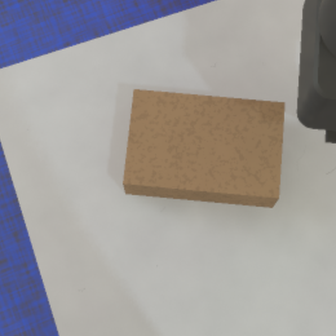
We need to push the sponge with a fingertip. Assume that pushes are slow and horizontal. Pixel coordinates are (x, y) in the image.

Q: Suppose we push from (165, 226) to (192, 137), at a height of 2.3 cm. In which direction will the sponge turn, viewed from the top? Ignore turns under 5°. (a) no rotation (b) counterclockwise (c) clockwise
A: c
